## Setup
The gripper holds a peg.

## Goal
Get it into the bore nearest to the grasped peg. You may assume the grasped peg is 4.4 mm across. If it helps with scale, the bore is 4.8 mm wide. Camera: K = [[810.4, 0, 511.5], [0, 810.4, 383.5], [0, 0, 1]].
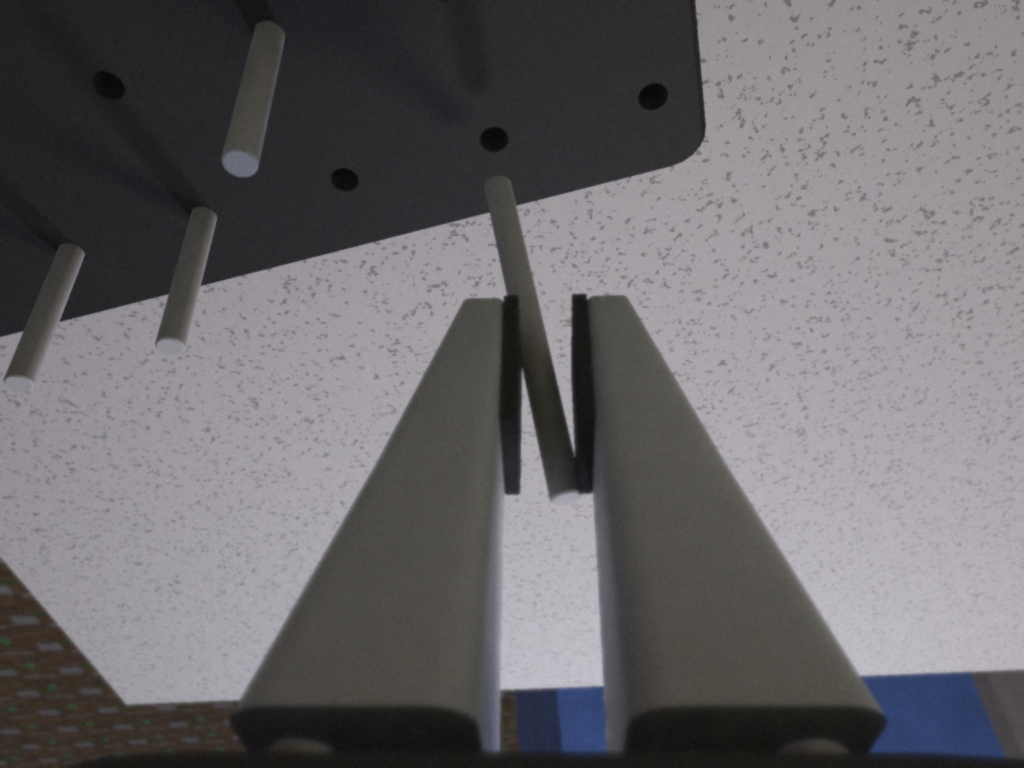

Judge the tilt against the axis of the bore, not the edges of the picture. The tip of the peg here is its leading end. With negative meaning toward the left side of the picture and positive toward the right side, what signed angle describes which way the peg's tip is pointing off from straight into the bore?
-5°

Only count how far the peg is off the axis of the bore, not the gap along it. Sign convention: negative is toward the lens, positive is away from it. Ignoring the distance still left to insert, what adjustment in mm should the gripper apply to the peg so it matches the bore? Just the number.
-1.5

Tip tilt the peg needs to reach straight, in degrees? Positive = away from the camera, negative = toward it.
+8°

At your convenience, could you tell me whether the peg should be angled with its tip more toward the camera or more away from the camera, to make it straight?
Away

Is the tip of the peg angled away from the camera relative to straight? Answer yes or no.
no
